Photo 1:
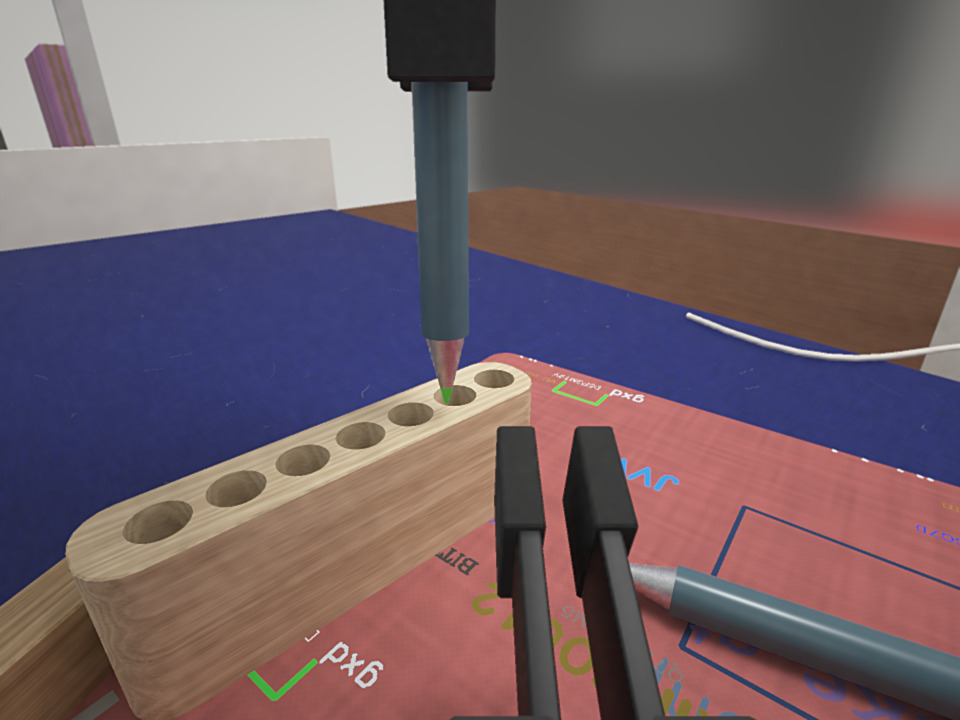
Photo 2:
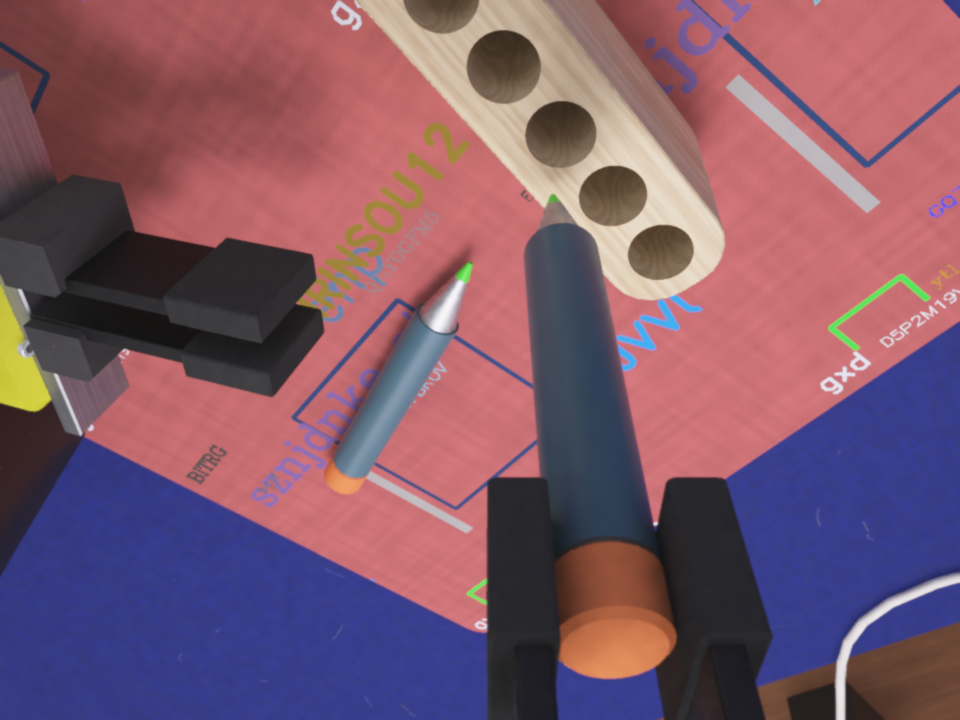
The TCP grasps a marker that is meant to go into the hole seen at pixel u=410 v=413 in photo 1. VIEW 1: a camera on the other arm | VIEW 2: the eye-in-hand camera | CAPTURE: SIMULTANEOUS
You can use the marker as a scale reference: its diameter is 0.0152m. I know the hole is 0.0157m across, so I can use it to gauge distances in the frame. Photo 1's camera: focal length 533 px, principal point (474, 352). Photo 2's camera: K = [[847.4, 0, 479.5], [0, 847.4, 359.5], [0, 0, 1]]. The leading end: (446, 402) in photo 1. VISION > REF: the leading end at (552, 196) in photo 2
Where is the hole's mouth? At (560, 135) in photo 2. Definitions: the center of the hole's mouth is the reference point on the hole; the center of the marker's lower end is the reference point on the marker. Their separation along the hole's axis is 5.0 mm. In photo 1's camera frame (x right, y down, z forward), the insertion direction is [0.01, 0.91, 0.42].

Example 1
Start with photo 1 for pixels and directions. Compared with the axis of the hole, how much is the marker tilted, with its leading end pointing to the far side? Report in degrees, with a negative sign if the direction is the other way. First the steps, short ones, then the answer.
If it were straight, the marker would be seen about 60° from end-on
It's seen about 64° from end-on
Its tail end leans 64 - 60 = 4° to the far side, so its leading end points to the near side
Answer: -4

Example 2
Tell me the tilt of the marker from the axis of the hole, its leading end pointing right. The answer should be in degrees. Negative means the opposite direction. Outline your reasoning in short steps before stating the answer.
Leading end at (446, 402)
50 mm back along its center line: (443, 252)
If it were straight, that would be at (441, 255)
The difference has a component of 2.1 px right
At about 3.36 px/mm, that's 2.1 / 3.36 = 0.6 mm
Its tail end leans asin(0.6 / 50) = 1° that way, so its leading end points left
Answer: -1

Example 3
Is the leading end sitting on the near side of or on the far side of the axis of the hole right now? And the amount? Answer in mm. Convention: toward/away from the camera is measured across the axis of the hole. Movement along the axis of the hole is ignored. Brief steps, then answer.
Photo 1: leading end at (446, 402), hole at (410, 413)
Photo 2: leading end at (552, 196), hole at (560, 135)
Let g be the gap along the axis, d the offset away from photo 1's camera, and s the offset to the right in photo 1
s ≈ 12.2 mm
In photo 1 it looks 2.9 mm out along the axis: 0.86 g + 0.51 d - 0.02 s = 2.9
In photo 2 it looks -1.8 mm across the axis (right is positive): 1.0 d + 0.04 s = -1.8
Solving: g = 5.0 mm, d = -2.3 mm
Answer: near side, 2.3 mm

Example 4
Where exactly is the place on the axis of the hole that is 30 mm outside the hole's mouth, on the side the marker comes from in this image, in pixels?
(405, 332)

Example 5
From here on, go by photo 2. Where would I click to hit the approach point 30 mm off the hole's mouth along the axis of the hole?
(560, 201)

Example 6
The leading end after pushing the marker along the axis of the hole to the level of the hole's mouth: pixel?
(553, 186)

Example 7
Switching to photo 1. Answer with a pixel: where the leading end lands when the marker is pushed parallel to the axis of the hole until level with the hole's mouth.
(447, 415)

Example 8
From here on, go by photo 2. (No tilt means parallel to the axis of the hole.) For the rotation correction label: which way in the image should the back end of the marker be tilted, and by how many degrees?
Left, 4°

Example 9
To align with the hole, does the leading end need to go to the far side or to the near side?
near side

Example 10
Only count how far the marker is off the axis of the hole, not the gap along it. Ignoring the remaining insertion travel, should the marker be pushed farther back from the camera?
No.
